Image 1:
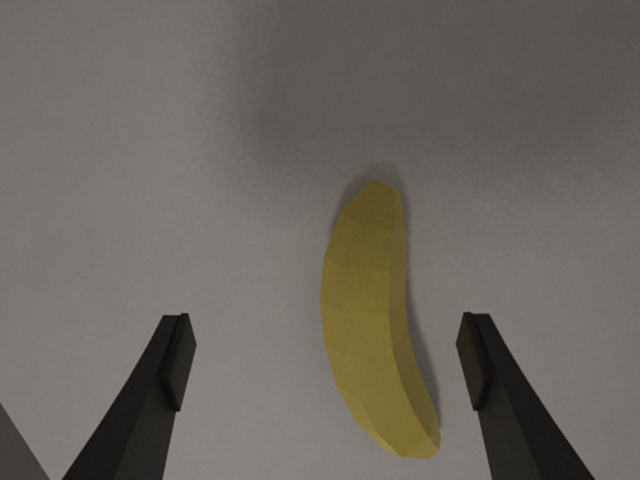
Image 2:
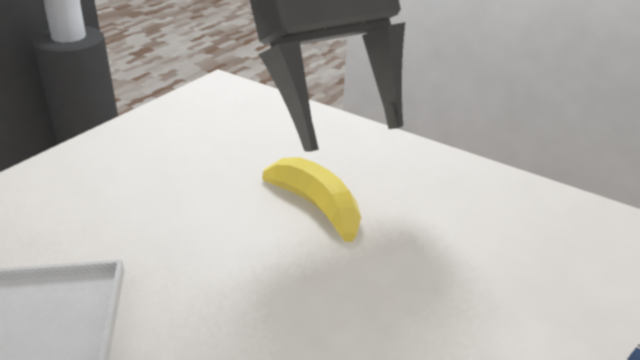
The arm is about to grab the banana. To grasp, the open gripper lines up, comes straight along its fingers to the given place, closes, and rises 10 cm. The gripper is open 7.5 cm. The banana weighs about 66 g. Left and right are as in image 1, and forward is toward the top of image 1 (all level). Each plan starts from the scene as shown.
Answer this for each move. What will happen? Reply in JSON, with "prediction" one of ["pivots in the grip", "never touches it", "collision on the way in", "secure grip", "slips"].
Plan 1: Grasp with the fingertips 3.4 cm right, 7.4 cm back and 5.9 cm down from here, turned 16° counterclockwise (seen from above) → {"prediction": "slips"}
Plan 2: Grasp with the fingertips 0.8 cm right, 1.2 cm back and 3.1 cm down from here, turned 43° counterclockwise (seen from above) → {"prediction": "never touches it"}
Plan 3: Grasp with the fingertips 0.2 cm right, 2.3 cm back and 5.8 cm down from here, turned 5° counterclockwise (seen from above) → {"prediction": "secure grip"}
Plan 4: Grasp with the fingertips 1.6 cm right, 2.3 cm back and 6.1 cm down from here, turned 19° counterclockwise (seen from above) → {"prediction": "secure grip"}
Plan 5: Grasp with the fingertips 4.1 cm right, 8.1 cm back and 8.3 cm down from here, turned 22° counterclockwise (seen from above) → {"prediction": "collision on the way in"}
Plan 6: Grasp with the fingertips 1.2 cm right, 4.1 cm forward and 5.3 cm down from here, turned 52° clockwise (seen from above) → {"prediction": "collision on the way in"}
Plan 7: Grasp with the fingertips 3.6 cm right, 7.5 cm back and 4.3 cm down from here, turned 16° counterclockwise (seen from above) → {"prediction": "never touches it"}
